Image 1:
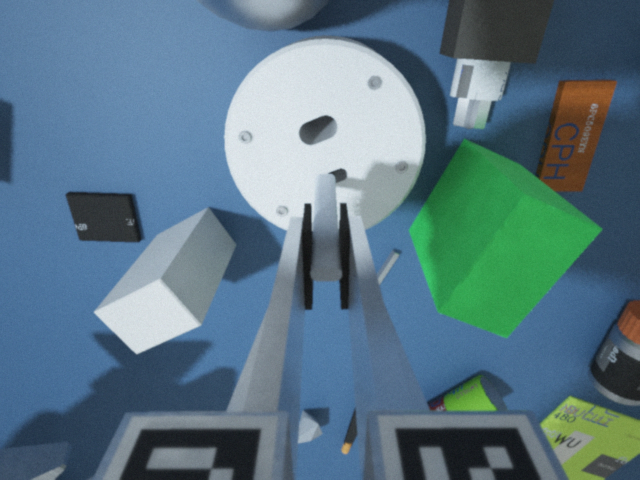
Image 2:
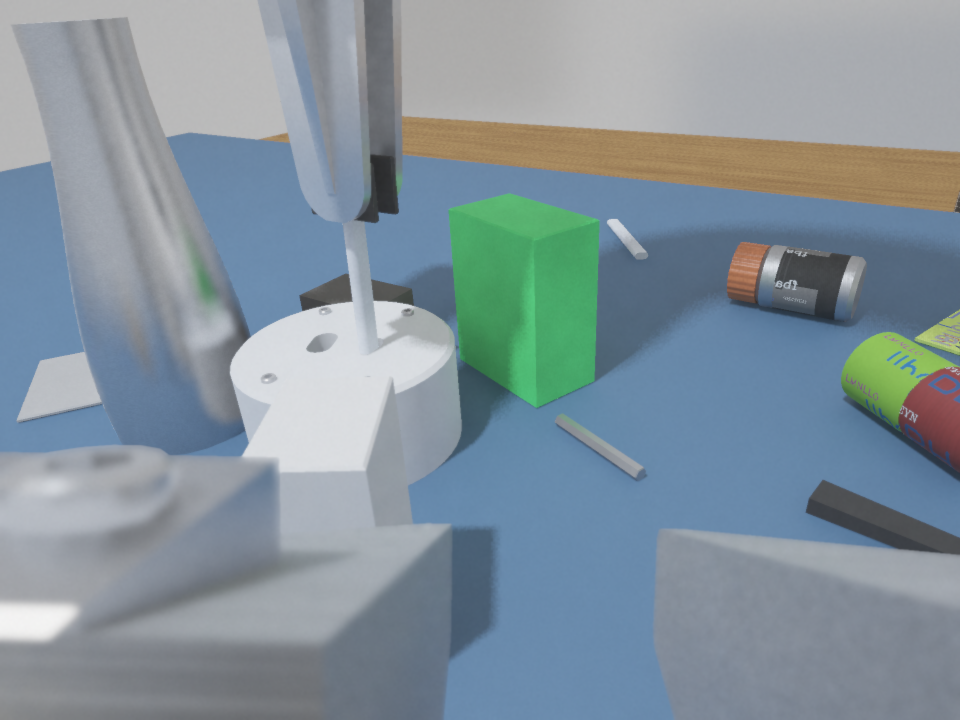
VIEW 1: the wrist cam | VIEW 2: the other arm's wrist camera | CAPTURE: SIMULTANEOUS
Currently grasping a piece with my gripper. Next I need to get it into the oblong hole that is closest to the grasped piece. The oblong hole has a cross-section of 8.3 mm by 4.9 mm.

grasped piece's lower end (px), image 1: (325,179)
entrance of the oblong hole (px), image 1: (336,176)
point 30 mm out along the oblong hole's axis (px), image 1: (337,210)
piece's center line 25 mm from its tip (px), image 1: (325,207)
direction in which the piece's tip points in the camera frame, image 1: [0.01, -0.49, 0.87]
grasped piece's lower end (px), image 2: (369,349)
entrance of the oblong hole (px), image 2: (375,343)
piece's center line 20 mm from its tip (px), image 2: (361,291)
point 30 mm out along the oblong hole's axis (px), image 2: (362,256)
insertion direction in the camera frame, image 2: [0.05, 0.87, 0.48]
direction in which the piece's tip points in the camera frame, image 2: [0.03, 0.88, 0.47]
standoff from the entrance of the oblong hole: 0.2 mm
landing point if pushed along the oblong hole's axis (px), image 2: (369,350)
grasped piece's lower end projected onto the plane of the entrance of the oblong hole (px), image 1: (325,178)
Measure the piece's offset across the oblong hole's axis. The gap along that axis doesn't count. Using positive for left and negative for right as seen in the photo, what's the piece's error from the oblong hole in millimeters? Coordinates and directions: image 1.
+4.2 mm
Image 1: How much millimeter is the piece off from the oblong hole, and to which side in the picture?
4.2 mm to the left
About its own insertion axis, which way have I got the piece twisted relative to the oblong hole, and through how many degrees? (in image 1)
Clockwise, through 21 degrees.
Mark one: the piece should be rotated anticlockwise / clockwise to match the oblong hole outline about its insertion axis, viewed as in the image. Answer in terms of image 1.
anticlockwise
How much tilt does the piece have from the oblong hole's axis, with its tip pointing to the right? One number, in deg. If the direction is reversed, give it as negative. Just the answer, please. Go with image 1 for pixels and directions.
-1
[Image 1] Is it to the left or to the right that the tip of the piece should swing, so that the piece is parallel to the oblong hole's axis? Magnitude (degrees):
1° right
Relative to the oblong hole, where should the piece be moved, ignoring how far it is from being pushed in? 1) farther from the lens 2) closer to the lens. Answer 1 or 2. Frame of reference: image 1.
2
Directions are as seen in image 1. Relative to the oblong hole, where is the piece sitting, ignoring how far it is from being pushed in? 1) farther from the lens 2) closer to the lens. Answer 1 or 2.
1
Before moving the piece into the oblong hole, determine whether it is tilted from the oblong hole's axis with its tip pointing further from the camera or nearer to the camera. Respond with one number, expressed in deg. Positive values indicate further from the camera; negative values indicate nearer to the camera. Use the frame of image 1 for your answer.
-1
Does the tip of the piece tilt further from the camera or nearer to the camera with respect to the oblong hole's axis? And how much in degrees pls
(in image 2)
1° nearer
